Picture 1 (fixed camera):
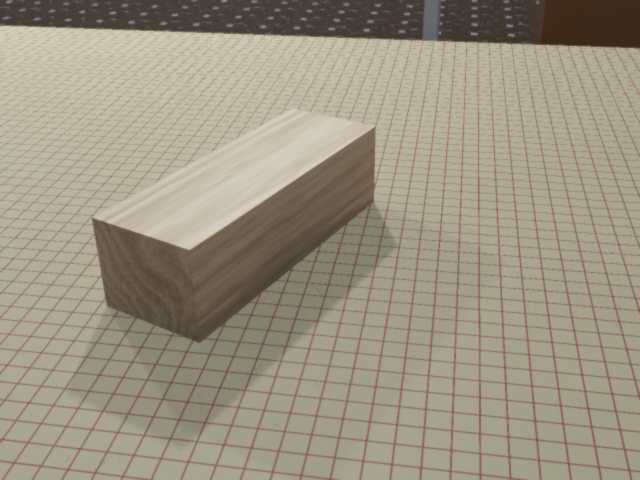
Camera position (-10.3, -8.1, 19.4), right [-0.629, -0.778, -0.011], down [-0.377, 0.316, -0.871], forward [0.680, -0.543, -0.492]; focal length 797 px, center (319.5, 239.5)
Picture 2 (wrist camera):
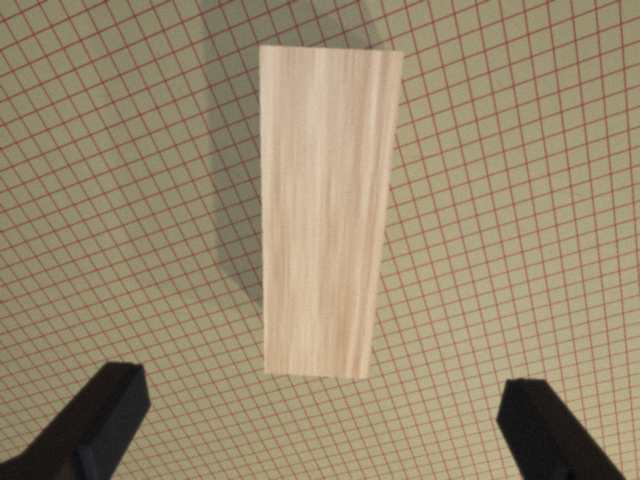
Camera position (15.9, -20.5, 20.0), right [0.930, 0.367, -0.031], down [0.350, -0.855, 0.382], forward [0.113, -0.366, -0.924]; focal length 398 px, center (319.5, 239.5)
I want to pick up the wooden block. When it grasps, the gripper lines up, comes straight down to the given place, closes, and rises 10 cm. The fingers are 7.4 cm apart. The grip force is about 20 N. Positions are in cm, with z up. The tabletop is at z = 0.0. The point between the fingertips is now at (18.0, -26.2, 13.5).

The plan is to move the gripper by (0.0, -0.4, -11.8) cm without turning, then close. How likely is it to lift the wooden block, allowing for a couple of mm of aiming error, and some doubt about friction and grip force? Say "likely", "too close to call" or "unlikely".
likely

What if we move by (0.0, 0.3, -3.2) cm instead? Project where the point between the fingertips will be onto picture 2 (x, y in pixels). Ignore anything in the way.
(329, 299)

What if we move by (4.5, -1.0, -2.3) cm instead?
(457, 405)
